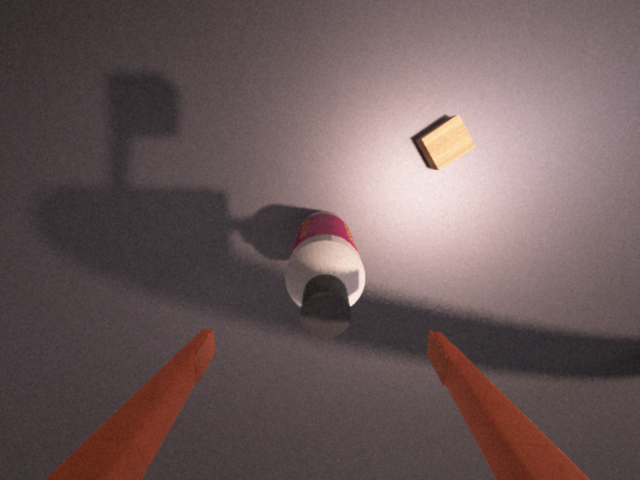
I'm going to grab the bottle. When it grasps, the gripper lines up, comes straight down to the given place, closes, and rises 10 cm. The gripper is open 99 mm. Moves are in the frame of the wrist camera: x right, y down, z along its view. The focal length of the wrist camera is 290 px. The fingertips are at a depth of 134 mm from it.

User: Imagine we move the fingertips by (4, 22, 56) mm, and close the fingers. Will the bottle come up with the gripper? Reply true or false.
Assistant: false

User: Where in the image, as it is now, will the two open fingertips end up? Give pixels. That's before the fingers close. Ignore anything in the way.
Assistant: (251, 344) and (401, 346)
